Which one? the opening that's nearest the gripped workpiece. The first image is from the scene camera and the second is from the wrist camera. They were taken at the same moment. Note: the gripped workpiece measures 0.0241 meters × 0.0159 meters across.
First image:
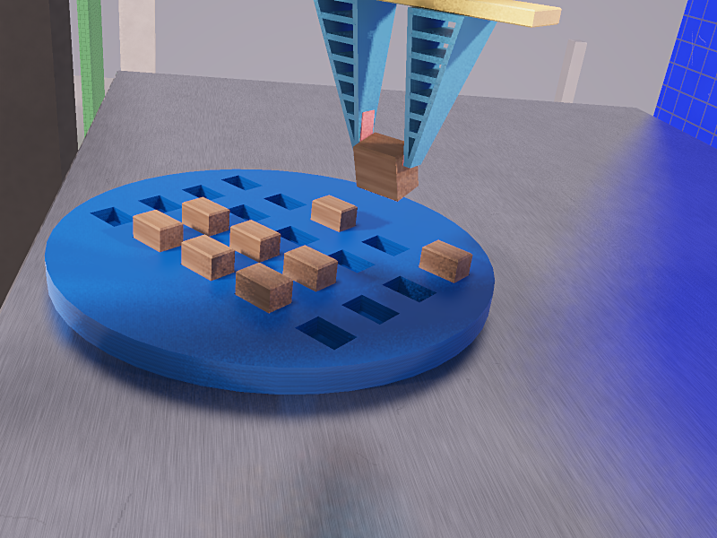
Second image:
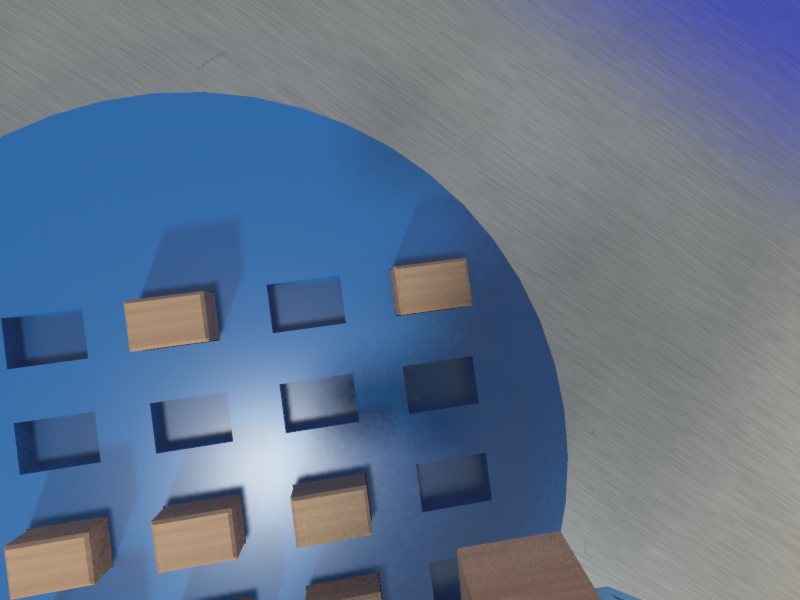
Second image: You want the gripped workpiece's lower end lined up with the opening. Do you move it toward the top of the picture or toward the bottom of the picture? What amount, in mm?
0.0 mm
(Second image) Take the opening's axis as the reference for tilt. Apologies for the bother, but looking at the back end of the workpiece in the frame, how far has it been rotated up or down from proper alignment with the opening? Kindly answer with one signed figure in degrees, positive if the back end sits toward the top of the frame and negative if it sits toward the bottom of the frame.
-16°
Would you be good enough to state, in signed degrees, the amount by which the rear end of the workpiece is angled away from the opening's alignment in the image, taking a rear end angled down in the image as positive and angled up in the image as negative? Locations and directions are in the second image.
+16°
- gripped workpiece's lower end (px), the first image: (387, 187)
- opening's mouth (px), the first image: (370, 309)
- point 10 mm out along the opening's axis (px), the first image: (372, 291)
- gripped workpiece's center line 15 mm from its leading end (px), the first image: (385, 159)
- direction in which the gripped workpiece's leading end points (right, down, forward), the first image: [0.08, 0.79, 0.61]
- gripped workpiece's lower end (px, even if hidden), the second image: (509, 566)
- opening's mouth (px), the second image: (454, 482)
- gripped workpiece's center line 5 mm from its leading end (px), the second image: (516, 581)
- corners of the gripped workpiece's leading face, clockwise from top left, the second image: (460, 548), (554, 532), (556, 583), (465, 599)
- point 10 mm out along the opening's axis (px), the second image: (460, 491)
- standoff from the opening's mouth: 65.4 mm
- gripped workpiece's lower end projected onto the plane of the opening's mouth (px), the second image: (454, 482)
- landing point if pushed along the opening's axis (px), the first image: (370, 309)
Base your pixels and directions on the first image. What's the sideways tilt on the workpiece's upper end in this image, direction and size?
Left, 10°
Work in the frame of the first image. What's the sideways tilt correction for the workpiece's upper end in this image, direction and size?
Right, 10°
